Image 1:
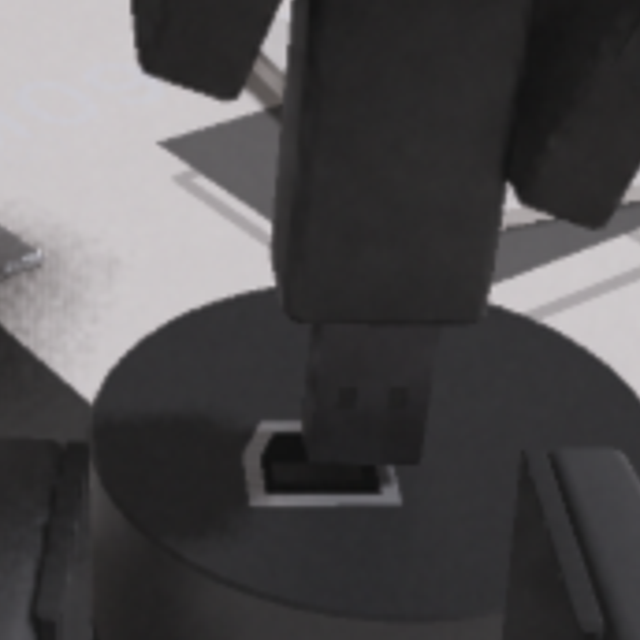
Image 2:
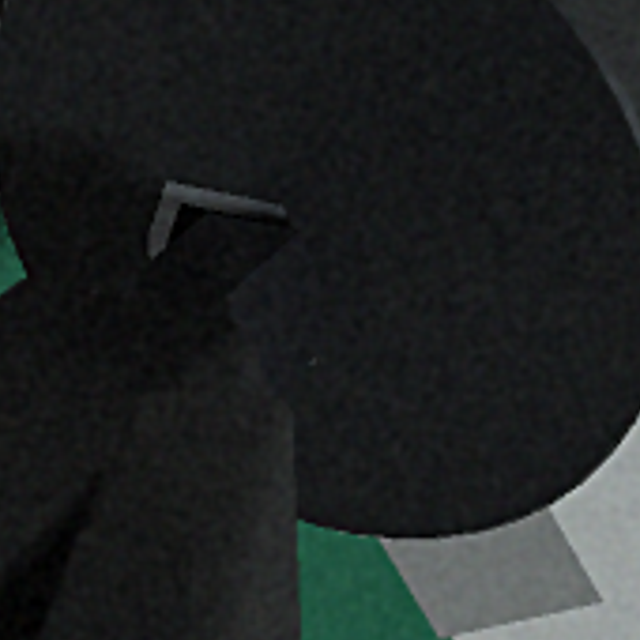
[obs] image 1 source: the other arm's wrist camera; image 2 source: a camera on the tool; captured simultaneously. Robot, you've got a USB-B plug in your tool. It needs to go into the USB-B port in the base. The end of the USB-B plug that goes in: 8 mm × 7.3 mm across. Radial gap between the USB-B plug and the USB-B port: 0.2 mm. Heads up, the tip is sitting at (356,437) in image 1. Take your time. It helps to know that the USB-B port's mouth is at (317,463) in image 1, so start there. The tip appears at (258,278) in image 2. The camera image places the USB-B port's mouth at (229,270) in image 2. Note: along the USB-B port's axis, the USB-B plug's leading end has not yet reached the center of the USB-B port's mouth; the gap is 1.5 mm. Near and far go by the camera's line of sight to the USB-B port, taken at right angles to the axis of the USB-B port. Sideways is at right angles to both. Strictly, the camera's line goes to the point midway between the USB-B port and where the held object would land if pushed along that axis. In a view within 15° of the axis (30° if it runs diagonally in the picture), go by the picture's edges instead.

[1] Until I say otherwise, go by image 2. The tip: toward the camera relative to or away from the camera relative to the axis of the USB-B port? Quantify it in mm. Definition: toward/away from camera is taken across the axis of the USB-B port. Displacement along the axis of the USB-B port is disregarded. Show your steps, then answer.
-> Image 2: tip at (258,278), USB-B port at (229,270)
Image 1: tip at (356,437), USB-B port at (317,463)
Let g be the gap along the axis, d the offset away from image 2's camera, and s the offset downward in image 2
s ≈ 1.5 mm
In image 2 it looks -0.9 mm out along the axis: 0.68 g + 0.74 d - 0.01 s = -0.9
In image 1 it looks 2.1 mm out along the axis: 0.81 g - 0.5 d - 0.32 s = 2.1
Solving: g = 1.6 mm, d = -2.6 mm
Answer: toward, 2.6 mm

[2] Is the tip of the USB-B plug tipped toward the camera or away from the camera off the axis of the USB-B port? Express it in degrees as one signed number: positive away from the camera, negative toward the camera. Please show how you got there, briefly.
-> If it were straight, the USB-B plug would be seen about 42° from end-on
It's seen about 39° from end-on
Its back end leans 42 - 39 = 3° toward the camera, so its tip points away from the camera
Answer: 3

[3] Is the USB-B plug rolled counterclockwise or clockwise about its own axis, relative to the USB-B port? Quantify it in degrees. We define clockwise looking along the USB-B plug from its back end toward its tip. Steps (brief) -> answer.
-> Across its tip, its midline runs from (195,264) to (322,292)
Matched to the USB-B port, that would run from (195,264) to (322,292)
So it's rolled about 0°
Answer: 0°
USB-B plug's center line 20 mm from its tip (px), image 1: (388,183)
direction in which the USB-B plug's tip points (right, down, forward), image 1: [-0.04, 0.80, 0.60]
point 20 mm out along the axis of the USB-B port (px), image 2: (17,463)
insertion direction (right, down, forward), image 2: [0.40, -0.40, 0.82]
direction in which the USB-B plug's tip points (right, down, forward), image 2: [0.37, -0.37, 0.85]
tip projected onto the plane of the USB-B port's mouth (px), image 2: (271,265)
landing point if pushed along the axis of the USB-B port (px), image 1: (355,455)

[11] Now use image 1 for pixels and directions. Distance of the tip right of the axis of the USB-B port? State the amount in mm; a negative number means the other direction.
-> 2.6

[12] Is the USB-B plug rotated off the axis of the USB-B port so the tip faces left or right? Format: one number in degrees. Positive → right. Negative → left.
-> -1
